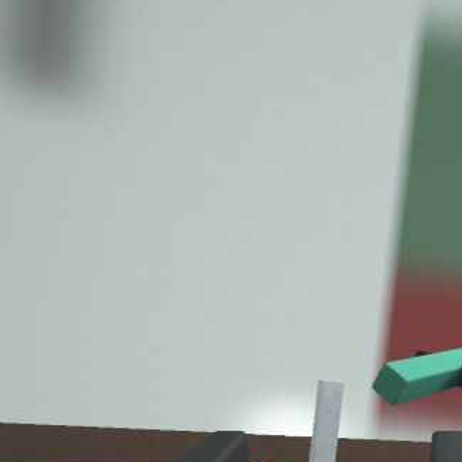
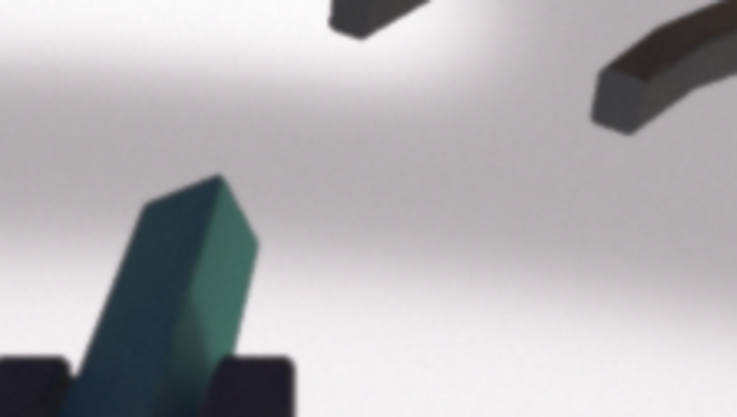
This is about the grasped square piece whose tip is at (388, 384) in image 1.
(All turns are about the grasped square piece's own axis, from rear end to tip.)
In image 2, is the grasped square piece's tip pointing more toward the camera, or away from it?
away
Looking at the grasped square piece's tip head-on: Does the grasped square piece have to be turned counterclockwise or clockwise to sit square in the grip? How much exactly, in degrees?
counterclockwise, 24 degrees
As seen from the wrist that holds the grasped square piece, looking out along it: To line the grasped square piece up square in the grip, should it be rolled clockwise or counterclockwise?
clockwise
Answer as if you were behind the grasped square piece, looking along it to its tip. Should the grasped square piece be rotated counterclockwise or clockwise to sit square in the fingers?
clockwise
